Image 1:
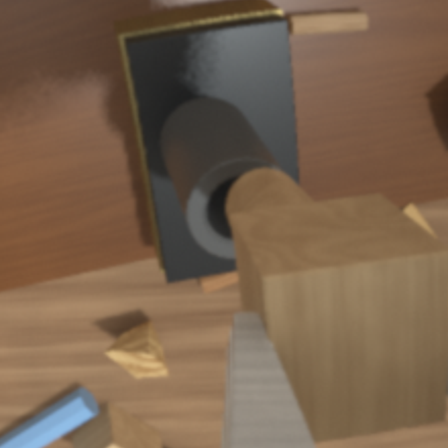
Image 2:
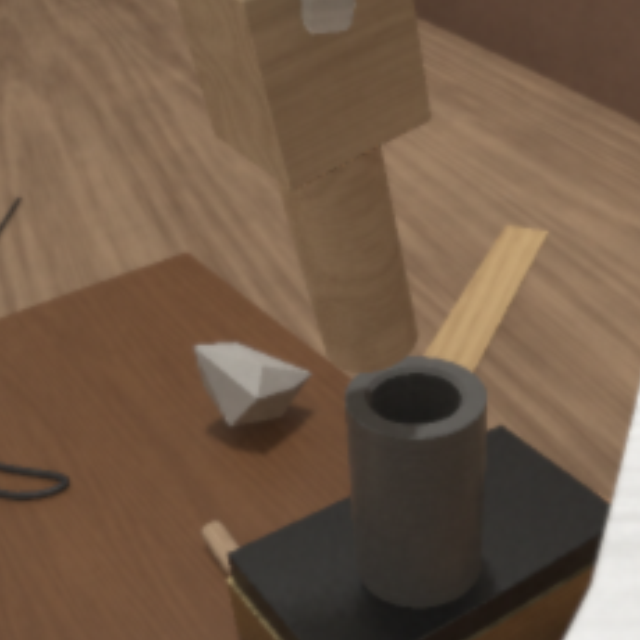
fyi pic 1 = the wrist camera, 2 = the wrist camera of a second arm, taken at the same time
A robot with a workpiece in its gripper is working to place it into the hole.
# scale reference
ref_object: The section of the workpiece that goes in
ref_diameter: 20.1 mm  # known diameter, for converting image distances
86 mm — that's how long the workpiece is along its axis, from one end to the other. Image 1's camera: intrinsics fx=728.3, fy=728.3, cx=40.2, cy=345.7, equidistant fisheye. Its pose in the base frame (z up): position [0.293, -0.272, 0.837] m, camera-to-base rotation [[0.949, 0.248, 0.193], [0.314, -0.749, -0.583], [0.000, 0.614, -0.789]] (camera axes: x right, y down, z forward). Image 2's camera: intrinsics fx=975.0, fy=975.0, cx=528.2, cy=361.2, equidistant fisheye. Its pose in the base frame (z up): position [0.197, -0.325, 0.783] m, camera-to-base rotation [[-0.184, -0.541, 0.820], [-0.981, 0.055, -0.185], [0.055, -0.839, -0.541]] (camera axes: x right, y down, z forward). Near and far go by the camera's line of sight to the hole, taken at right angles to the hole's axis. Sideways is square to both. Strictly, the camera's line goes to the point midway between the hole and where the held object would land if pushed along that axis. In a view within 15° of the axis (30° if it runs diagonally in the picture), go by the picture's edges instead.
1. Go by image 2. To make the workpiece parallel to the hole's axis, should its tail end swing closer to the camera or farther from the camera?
Farther
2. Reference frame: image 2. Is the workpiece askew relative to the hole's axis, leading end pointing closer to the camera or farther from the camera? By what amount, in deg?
Farther, 10°
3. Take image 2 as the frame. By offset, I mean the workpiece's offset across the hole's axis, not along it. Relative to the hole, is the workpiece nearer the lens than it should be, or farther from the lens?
Nearer
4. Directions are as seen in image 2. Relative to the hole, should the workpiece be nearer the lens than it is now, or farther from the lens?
Farther
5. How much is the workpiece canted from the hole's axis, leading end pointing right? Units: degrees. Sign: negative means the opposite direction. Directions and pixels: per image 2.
9
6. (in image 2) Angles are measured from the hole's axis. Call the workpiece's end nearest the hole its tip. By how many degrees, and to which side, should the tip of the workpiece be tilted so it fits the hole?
9° to the left
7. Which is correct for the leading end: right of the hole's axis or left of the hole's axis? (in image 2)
Left
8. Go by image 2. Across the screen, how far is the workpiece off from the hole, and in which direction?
9.3 mm to the left
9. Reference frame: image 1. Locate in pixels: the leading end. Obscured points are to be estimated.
(264, 206)
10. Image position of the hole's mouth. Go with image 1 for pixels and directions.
(242, 210)
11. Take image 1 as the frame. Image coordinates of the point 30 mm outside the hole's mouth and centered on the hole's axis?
(270, 267)
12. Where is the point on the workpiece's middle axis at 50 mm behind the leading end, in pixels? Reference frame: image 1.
(310, 273)
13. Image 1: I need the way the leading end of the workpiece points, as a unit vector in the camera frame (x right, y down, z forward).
[0.11, -0.43, 0.90]
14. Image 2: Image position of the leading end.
(371, 339)
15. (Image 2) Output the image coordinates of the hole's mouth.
(415, 394)
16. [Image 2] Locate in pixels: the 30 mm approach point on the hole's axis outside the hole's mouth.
(414, 274)
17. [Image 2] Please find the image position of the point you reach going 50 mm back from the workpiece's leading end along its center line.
(321, 134)
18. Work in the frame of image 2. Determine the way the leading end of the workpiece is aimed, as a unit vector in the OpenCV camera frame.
[0.08, 0.71, 0.70]
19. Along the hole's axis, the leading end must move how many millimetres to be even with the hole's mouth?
16.4 mm
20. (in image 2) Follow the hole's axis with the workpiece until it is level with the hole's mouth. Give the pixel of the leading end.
(374, 403)
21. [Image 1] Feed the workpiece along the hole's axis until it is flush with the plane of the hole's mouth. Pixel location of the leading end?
(249, 179)
